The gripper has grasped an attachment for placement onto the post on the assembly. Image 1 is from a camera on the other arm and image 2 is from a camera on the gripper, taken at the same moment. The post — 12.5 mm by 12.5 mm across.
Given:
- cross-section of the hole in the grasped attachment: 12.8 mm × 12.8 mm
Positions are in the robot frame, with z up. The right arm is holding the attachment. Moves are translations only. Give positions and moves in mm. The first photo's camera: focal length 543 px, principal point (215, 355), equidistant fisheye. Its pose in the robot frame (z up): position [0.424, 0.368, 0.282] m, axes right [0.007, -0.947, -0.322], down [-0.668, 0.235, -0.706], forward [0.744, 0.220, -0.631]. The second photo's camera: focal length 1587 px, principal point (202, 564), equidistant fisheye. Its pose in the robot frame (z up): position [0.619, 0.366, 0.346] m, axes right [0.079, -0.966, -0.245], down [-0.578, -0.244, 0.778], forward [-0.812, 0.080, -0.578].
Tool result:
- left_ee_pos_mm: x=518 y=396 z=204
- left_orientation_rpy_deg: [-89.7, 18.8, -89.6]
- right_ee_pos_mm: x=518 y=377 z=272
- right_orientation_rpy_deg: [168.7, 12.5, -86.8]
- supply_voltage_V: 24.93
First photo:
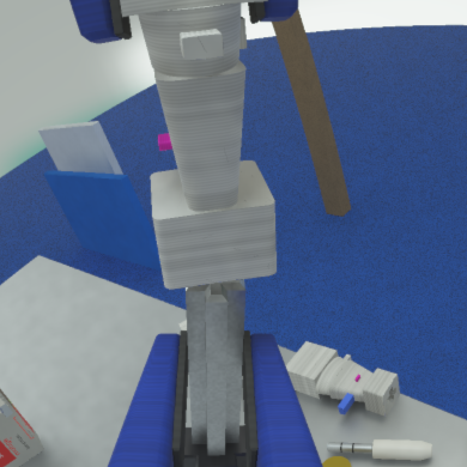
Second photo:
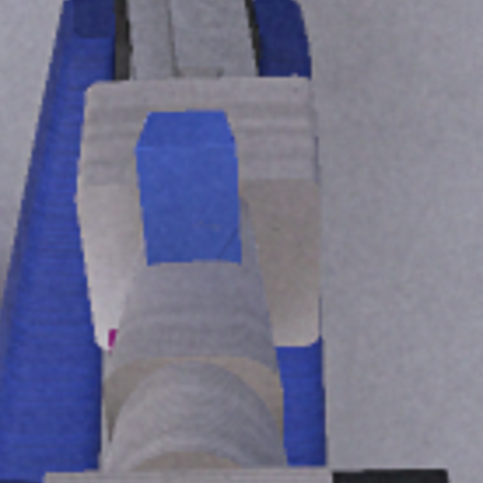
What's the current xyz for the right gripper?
x=518 y=377 z=272
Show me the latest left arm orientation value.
[-89.7, 18.8, -89.6]
